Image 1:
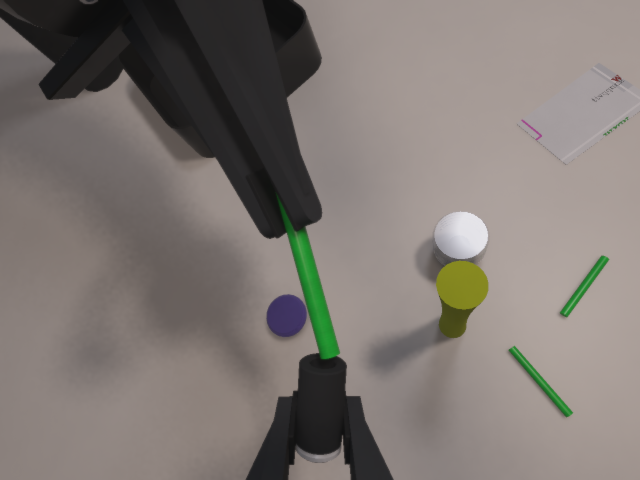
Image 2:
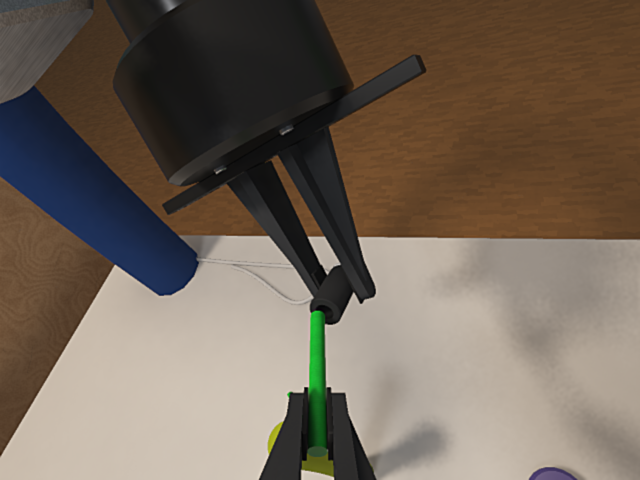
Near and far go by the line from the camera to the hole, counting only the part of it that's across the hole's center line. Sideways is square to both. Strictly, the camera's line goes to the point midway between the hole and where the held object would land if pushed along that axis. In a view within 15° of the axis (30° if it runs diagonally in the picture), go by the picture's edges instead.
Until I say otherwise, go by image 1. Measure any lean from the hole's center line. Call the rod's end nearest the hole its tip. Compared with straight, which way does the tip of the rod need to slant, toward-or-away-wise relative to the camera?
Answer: Away from the camera
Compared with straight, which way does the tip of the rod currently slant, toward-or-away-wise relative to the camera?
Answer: Toward the camera
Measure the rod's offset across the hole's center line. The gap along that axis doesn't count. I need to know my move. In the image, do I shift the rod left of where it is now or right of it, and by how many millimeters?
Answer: Left of it, 1.9 mm
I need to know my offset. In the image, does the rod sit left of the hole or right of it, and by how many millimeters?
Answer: Right of it, 1.9 mm
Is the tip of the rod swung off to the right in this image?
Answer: Yes.
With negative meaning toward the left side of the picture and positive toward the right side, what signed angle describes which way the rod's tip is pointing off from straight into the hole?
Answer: +19°
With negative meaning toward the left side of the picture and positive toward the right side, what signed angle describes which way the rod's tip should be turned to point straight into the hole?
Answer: -19°
